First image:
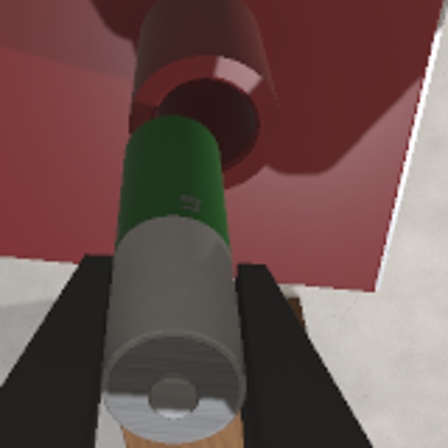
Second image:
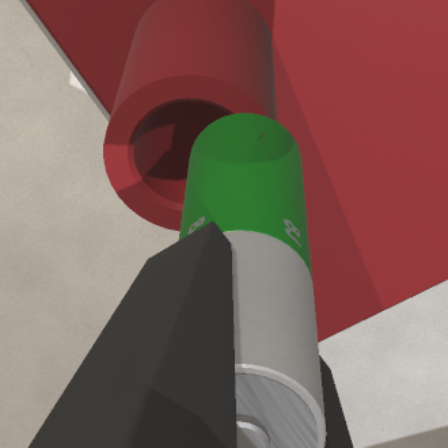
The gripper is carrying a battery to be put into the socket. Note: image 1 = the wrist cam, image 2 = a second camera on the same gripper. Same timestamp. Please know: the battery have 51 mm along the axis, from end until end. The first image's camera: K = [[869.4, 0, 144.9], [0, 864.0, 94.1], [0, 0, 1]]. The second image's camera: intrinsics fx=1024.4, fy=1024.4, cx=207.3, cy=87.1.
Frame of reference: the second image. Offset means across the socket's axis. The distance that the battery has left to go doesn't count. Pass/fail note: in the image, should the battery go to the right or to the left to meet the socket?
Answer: To the left
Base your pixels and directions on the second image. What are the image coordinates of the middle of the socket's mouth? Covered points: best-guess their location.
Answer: (191, 156)
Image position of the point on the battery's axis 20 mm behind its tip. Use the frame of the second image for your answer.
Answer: (243, 245)
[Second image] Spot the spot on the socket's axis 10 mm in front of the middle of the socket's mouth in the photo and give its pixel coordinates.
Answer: (186, 194)
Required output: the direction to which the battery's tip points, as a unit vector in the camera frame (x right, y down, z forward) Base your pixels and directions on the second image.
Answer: [0.04, -0.39, 0.92]
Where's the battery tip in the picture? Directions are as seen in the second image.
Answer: (245, 162)
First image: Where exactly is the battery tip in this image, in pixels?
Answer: (171, 157)
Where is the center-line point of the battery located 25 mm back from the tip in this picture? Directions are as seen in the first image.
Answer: (172, 249)
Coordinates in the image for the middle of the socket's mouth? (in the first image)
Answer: (204, 126)
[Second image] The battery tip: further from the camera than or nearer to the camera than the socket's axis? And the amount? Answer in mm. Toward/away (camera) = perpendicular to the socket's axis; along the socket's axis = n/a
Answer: 0.3 mm further
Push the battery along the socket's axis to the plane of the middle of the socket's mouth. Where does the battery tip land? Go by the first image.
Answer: (171, 156)
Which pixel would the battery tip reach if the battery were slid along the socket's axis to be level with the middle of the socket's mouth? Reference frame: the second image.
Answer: (245, 161)
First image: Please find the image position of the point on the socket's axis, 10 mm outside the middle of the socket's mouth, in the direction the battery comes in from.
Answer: (206, 157)
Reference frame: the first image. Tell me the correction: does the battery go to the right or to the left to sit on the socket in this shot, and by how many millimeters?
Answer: To the right, 5.0 millimeters
